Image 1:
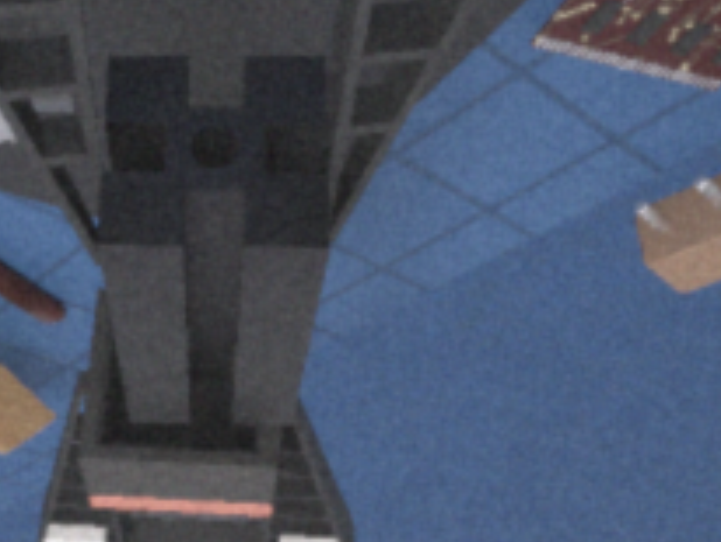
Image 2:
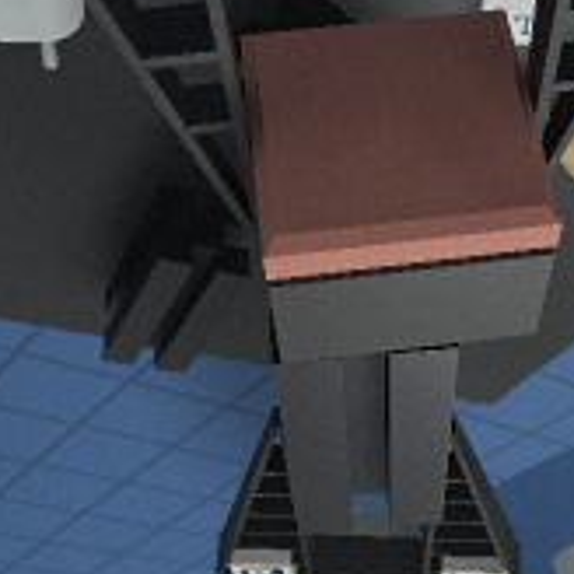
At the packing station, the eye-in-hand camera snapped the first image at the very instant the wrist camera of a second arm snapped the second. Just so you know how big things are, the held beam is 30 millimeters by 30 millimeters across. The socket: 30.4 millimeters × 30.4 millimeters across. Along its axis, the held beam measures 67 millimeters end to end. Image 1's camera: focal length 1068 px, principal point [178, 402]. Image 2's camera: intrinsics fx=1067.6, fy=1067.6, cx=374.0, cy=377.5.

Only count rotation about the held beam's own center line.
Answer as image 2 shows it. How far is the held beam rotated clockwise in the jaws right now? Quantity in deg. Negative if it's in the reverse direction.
-7.9
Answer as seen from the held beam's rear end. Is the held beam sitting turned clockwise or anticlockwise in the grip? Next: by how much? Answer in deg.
clockwise, 7.9°
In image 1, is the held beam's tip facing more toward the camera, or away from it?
away
